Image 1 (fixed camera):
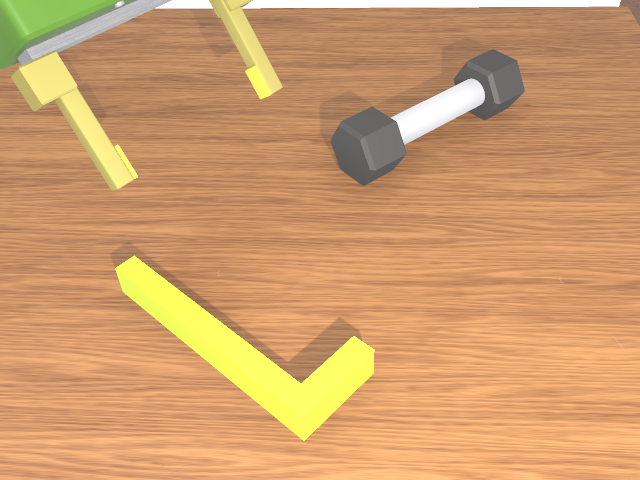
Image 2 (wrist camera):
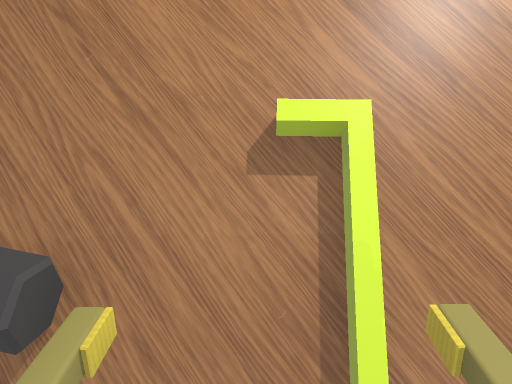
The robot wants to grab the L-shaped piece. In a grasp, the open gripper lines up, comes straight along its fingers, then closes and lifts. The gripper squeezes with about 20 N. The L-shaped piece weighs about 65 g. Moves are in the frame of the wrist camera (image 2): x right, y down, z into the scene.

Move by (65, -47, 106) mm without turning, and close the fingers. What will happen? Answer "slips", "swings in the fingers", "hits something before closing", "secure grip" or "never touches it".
secure grip
